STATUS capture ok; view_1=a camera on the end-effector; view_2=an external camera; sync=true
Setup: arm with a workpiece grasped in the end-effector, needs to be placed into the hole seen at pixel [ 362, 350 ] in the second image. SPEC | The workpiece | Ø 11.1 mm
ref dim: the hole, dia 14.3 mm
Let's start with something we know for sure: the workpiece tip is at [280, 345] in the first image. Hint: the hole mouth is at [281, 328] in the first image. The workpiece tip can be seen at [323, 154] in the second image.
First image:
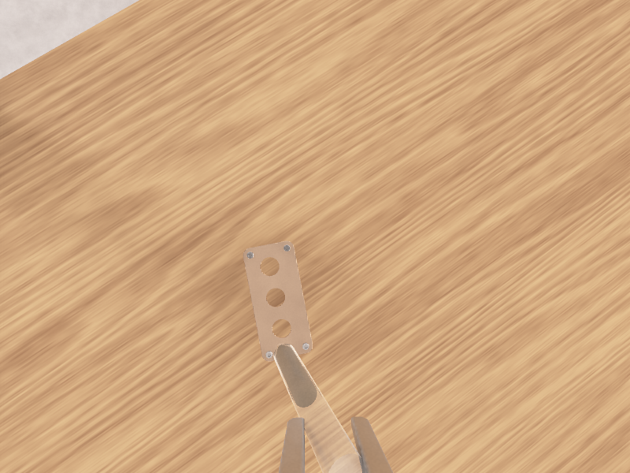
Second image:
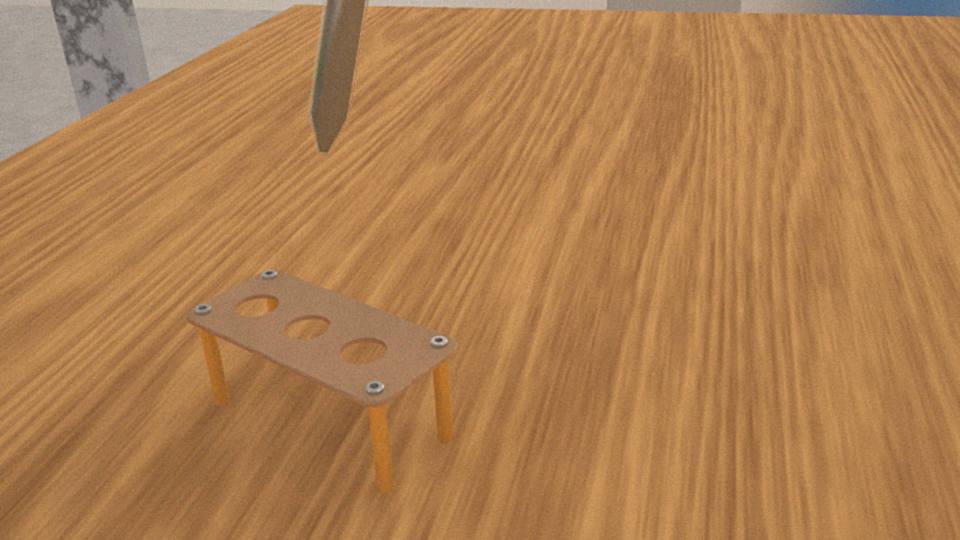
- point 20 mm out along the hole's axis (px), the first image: [281, 337]
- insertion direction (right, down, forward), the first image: [-0.08, 0.03, 1.00]
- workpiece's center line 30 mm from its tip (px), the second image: [339, 43]
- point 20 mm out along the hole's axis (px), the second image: [355, 292]
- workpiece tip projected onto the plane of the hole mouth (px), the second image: [346, 339]
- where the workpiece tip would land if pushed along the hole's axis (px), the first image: [282, 316]

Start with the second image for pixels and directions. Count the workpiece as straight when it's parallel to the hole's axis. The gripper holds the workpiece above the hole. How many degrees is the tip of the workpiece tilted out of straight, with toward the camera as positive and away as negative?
+3°

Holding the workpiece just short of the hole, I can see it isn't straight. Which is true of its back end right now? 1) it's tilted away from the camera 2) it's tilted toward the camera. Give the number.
1

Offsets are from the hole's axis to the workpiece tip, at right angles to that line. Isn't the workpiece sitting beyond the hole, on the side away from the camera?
Yes

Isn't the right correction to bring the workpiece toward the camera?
Yes

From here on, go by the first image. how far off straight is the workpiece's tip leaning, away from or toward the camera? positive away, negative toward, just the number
-5°
